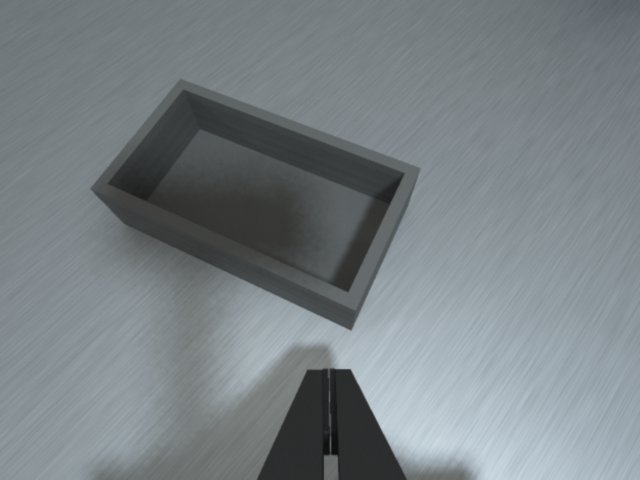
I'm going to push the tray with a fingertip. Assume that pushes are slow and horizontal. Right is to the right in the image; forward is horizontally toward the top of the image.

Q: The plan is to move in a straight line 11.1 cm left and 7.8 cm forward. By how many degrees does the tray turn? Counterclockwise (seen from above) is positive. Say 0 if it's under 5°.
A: 0
